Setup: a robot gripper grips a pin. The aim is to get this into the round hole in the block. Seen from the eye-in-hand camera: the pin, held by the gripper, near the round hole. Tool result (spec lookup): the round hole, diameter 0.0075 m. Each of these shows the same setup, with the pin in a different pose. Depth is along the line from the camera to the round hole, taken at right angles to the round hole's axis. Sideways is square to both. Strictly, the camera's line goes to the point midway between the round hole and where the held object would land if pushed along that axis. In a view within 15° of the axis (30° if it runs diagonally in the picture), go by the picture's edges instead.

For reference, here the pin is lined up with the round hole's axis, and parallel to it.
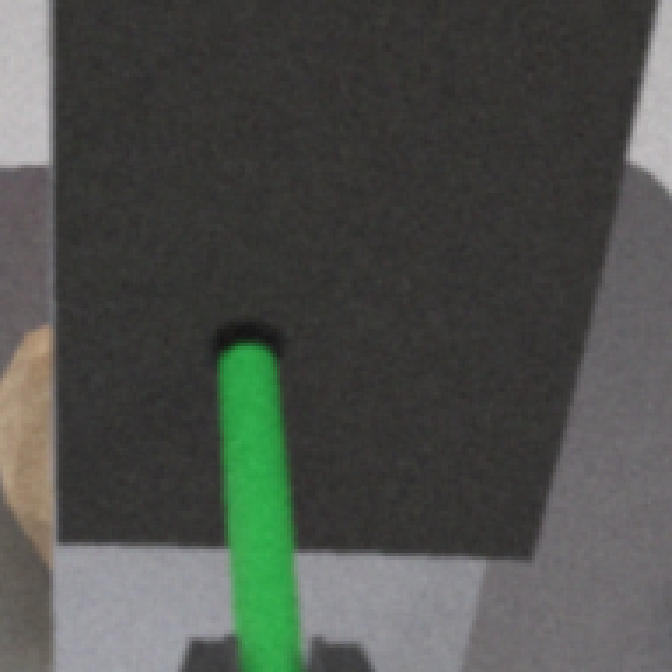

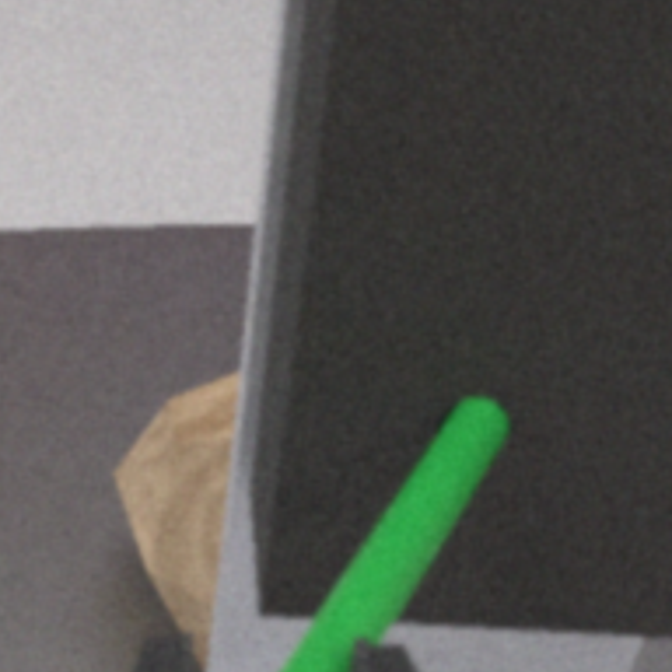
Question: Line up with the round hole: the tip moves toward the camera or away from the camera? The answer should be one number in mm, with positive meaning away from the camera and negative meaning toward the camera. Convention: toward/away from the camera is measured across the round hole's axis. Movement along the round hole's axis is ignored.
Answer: 2.1

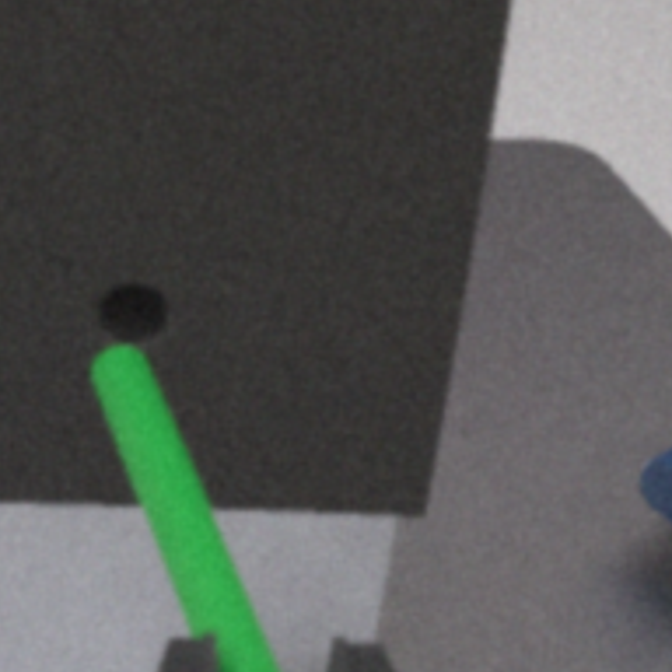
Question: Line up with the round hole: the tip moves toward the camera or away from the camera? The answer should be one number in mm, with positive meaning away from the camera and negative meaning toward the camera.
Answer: 0.8

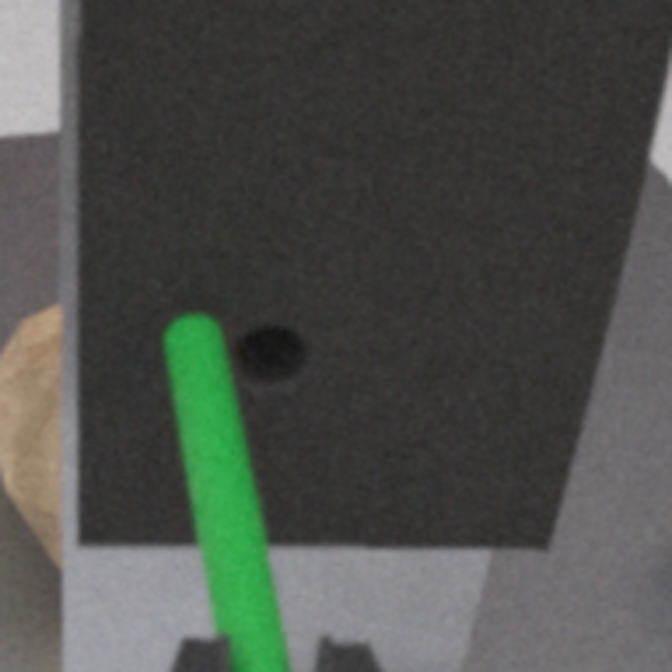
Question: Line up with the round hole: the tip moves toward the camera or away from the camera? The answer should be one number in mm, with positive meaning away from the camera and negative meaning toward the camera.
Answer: 5.1

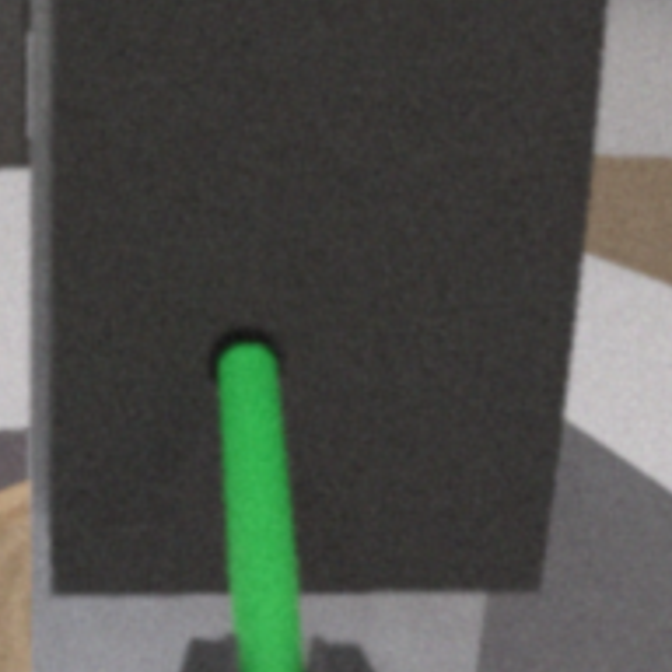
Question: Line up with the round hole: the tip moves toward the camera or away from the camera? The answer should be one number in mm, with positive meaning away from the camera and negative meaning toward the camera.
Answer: 0.1

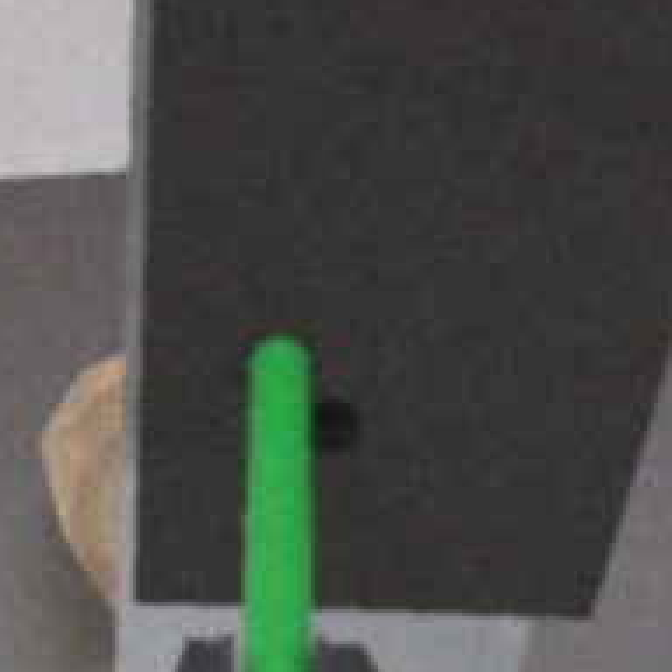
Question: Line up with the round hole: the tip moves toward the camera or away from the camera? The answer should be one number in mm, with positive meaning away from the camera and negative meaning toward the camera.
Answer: 10.0
